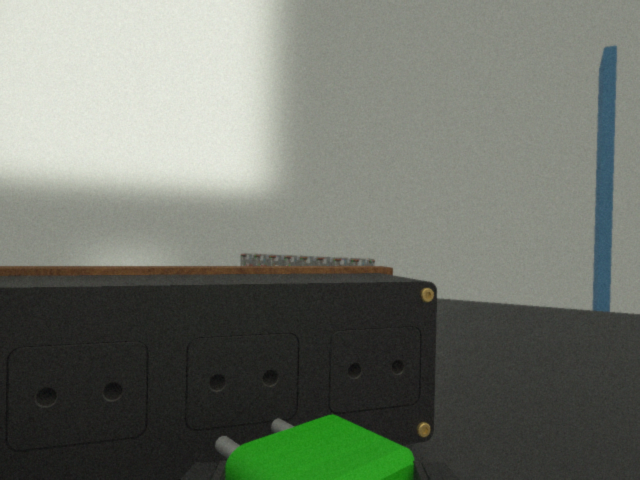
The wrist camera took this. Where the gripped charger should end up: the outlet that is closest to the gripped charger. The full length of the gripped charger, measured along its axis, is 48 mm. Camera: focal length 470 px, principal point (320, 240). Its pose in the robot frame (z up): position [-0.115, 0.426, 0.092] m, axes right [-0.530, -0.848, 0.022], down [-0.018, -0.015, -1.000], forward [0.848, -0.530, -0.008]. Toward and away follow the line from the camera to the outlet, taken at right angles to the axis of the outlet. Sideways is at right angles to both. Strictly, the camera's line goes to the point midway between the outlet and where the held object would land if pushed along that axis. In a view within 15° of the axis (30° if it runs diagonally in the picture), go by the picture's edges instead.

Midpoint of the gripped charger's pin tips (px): (249, 433)
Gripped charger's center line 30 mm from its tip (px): (314, 474)
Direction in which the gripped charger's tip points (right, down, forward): [-0.65, -0.03, 0.76]
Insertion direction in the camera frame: [-0.35, -0.02, 0.94]
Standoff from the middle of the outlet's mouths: 28.7 mm

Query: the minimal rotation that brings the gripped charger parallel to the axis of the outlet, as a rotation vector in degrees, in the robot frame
[0, 0, -21]

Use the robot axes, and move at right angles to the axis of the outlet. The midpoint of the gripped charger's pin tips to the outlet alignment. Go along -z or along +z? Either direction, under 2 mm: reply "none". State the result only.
+z

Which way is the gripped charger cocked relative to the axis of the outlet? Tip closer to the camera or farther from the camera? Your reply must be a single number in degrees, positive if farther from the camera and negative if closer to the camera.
-11

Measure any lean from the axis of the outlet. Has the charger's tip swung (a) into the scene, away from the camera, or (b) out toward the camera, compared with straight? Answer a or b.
b

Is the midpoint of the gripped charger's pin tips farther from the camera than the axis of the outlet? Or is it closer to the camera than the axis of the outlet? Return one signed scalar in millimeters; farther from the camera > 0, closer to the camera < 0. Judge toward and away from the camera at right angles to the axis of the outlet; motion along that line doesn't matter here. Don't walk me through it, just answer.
+4.2

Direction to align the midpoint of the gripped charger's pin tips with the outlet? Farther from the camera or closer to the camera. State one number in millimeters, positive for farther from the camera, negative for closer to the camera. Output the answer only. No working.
-4.2

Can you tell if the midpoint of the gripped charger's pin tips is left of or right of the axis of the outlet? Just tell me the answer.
Left
